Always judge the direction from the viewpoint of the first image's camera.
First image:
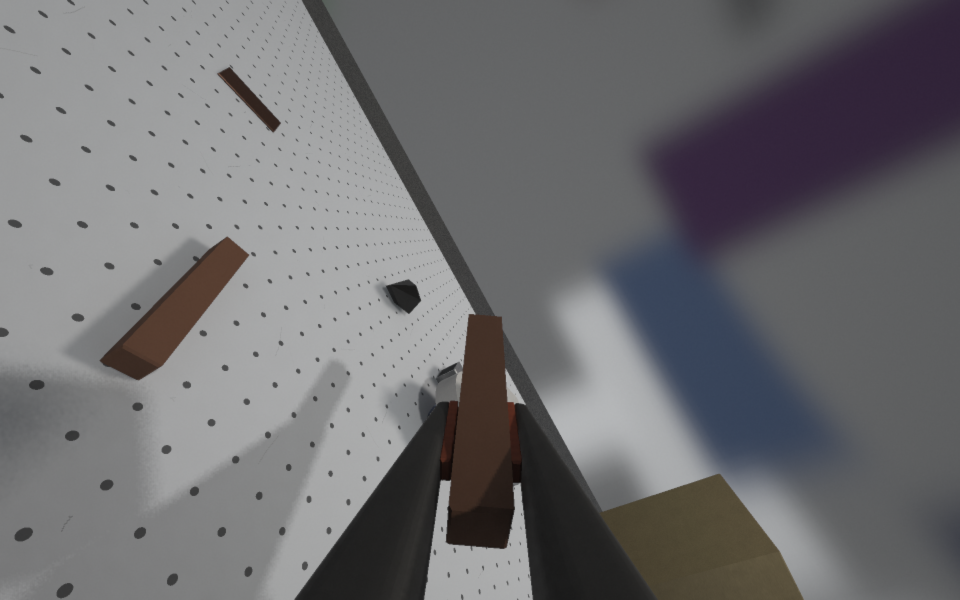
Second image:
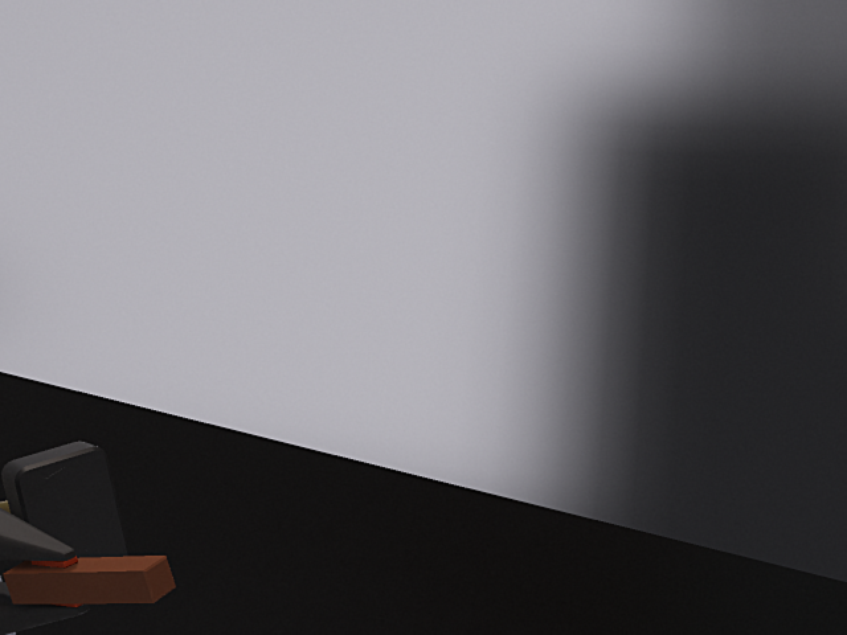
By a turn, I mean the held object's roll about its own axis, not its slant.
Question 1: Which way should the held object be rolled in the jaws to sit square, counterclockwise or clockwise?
counterclockwise
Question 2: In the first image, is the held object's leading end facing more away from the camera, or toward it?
away
